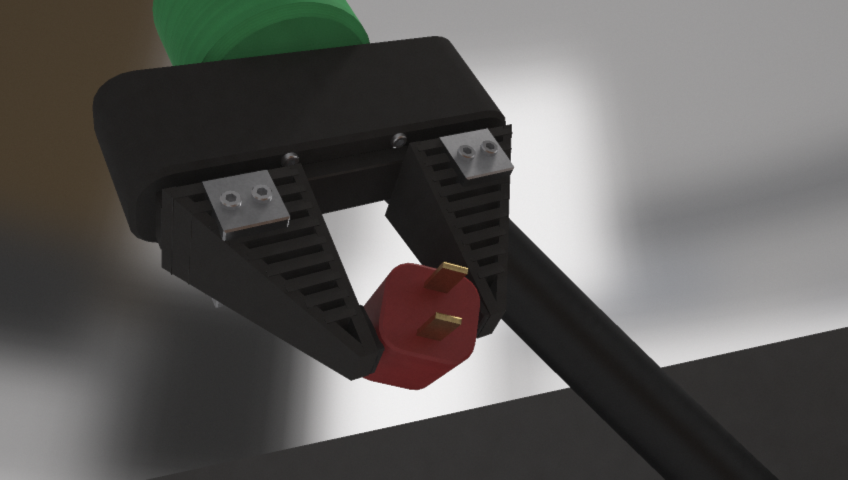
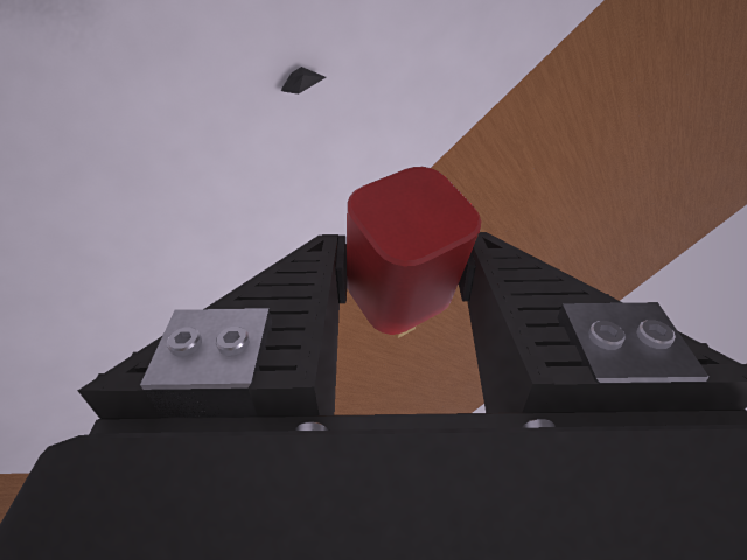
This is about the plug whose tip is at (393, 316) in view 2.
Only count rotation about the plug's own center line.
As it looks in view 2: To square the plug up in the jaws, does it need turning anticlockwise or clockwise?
Clockwise

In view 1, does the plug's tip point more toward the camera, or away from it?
Toward
